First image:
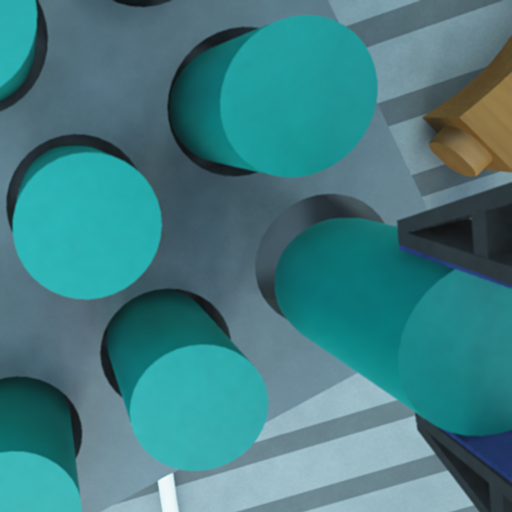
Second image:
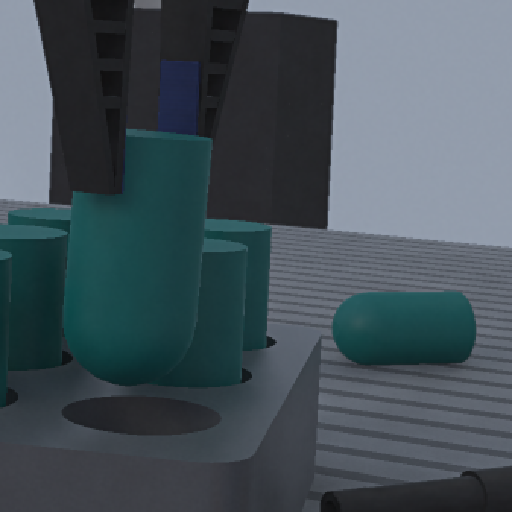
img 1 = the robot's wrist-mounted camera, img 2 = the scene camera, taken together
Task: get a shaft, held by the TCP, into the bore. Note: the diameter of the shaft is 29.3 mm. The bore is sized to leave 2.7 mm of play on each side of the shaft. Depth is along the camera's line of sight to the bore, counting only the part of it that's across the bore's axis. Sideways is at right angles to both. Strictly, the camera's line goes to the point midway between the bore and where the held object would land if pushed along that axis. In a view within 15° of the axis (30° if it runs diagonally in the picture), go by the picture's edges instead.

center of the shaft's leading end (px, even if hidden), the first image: (312, 269)
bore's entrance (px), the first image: (323, 261)
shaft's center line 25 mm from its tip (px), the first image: (374, 296)
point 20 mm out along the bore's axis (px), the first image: (367, 282)
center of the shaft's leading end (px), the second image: (123, 383)
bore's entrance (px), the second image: (141, 414)
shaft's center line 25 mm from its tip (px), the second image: (133, 270)
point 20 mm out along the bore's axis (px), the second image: (145, 323)
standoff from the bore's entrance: 5.9 mm
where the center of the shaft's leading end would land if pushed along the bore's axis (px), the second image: (122, 409)
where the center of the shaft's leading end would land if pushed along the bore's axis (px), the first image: (302, 263)

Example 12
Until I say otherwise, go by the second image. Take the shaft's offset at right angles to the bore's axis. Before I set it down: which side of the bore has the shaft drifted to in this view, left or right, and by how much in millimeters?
Left, 4.2 millimeters

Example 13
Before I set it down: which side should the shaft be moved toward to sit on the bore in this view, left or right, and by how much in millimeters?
Right, 4.2 millimeters

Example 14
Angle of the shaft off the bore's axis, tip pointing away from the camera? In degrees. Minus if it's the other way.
0

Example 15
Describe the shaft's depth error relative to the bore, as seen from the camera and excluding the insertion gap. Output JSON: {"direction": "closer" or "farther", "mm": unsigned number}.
{"direction": "farther", "mm": 3.4}

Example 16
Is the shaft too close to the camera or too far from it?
Too far

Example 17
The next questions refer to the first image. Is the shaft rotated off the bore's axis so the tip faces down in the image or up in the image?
down

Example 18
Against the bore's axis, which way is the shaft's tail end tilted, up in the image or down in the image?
up
